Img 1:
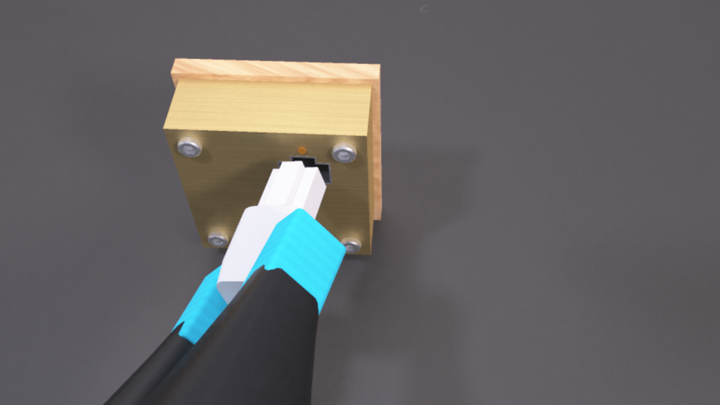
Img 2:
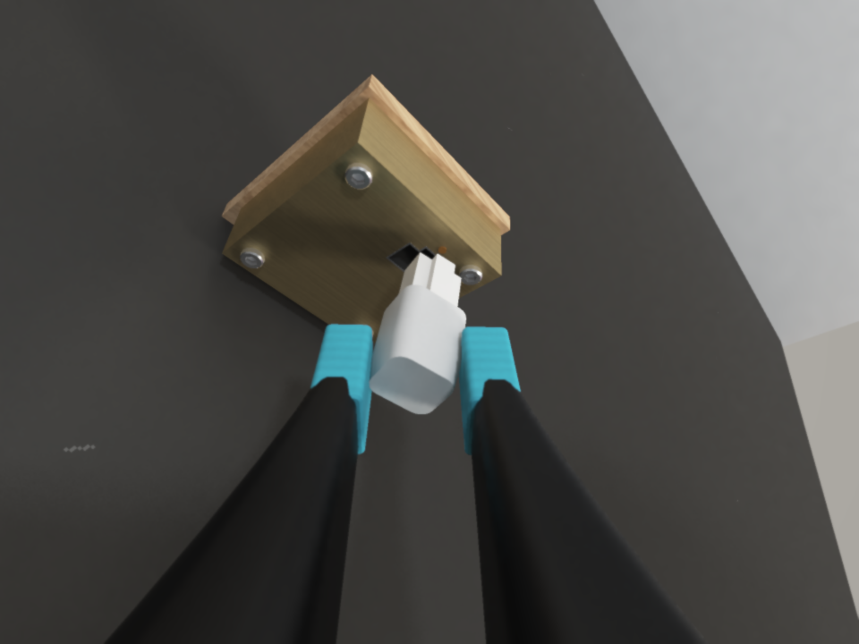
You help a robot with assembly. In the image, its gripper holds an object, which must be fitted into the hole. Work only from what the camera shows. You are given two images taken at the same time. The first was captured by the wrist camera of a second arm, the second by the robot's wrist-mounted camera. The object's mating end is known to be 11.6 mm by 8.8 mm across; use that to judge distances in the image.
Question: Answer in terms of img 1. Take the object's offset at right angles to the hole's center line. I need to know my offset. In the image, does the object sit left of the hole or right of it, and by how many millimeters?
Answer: Left of it, 1.1 mm
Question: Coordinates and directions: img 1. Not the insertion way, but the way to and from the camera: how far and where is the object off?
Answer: 6.0 mm too close to the camera
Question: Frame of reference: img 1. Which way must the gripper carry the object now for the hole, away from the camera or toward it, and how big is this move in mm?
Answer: Away from the camera, 6.0 mm.
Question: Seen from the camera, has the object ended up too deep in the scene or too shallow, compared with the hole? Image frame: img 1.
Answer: Too shallow
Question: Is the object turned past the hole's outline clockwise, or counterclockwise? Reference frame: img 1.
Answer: counterclockwise
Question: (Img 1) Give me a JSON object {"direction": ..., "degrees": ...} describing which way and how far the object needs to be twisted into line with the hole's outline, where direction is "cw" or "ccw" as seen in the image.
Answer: {"direction": "cw", "degrees": 15}
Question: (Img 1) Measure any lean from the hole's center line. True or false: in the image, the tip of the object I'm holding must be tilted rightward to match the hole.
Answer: False
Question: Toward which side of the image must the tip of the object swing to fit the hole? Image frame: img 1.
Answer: Left
